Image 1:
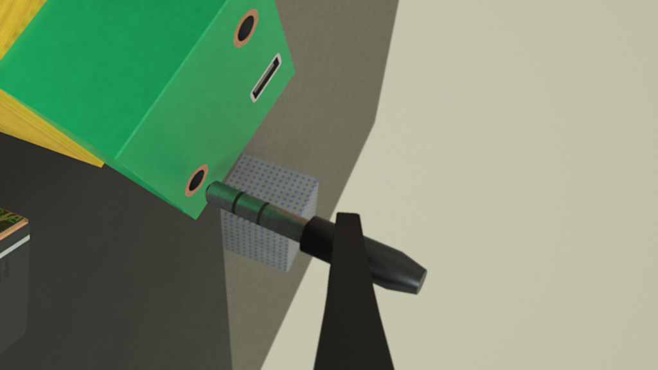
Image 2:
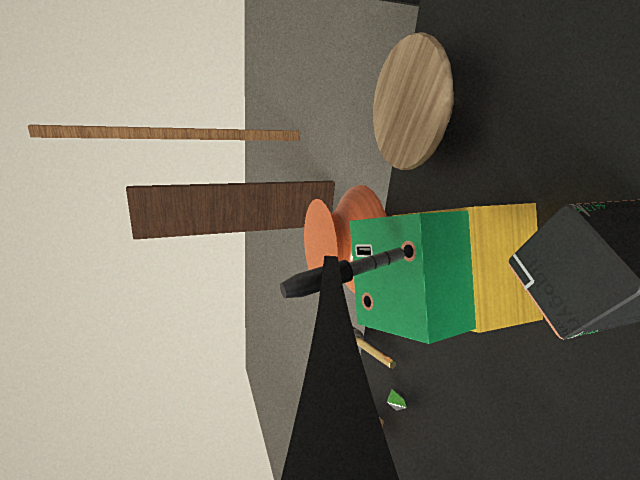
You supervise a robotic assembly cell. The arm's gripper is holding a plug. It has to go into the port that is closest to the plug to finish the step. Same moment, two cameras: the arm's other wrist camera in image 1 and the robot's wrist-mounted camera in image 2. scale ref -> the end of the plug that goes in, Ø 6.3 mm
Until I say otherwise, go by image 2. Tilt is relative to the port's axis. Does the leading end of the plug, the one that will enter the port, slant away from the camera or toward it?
toward
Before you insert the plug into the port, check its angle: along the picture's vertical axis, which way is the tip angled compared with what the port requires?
Up
